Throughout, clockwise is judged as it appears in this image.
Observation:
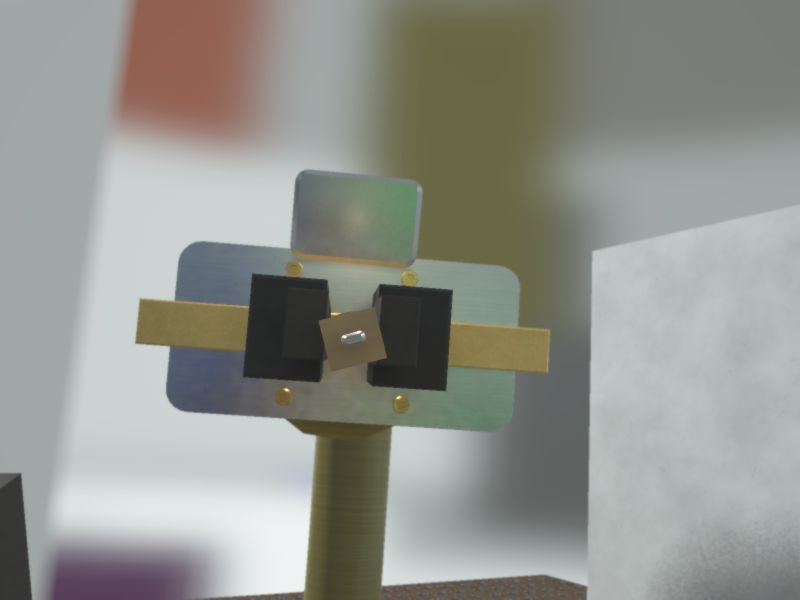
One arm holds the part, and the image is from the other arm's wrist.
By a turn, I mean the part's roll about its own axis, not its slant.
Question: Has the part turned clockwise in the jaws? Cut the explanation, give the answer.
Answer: No
